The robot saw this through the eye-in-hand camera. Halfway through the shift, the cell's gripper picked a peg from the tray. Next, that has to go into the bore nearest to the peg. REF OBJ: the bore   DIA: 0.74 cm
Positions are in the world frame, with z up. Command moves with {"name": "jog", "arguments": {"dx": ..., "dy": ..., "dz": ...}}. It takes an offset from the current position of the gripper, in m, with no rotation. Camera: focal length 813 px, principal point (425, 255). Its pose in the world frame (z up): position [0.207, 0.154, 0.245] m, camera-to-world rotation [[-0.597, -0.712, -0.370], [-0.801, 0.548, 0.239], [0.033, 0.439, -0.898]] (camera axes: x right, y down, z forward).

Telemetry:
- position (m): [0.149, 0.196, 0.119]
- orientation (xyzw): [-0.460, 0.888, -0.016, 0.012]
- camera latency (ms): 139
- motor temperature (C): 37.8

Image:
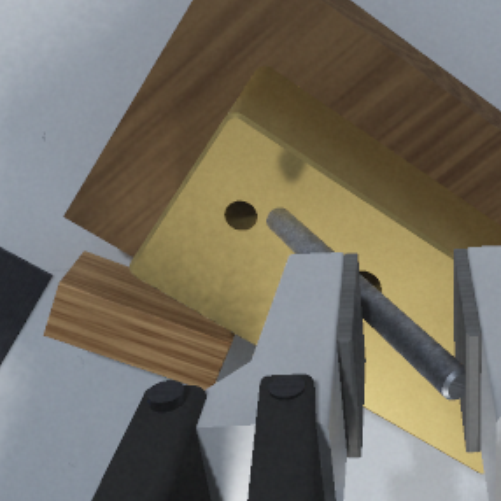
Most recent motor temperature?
37.8 C

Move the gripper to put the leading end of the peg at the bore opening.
{"name": "jog", "arguments": {"dx": 0.004, "dy": 0.009, "dz": -0.007}}
